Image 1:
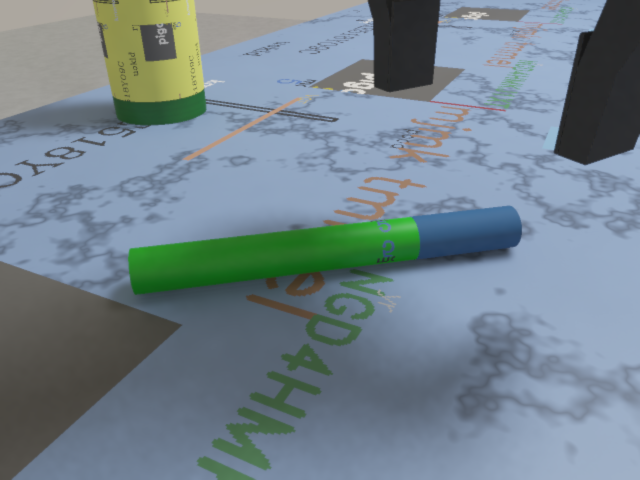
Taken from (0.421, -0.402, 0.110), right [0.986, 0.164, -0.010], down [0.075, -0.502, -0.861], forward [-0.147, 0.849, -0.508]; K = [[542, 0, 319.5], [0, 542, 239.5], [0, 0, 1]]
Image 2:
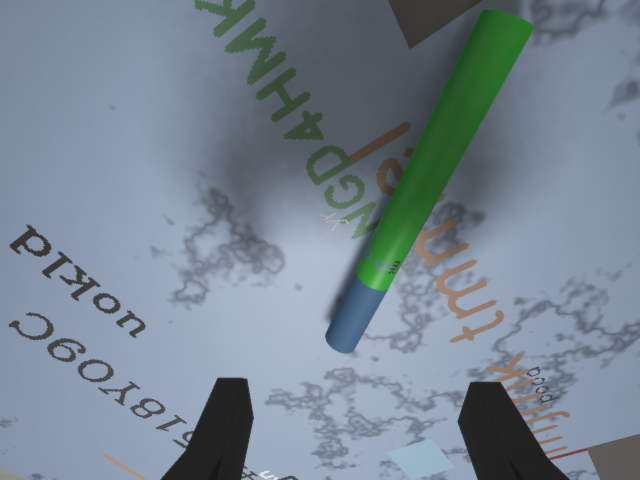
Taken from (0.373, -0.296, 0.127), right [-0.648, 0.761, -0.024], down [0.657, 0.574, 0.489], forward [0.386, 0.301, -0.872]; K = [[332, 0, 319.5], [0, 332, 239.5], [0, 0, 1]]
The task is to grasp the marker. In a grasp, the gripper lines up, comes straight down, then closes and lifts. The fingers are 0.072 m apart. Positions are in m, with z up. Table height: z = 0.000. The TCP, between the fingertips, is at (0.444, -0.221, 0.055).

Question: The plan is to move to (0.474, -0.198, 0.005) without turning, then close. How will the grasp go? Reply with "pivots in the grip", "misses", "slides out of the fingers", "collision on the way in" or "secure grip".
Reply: misses

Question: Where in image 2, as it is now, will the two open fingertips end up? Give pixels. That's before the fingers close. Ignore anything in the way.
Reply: (273, 357) and (410, 359)

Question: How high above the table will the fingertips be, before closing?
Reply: 0.005 m

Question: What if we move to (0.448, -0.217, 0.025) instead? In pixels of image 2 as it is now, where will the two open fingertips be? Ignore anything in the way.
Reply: (267, 342) and (436, 344)

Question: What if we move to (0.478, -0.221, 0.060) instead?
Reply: (197, 452) and (392, 456)

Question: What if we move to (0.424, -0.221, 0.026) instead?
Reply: (295, 306) and (478, 308)

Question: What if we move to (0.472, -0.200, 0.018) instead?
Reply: (269, 375) and (416, 377)

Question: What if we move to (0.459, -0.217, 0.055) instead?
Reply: (237, 423) and (436, 427)

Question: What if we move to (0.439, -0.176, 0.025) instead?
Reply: (351, 375) and (510, 378)
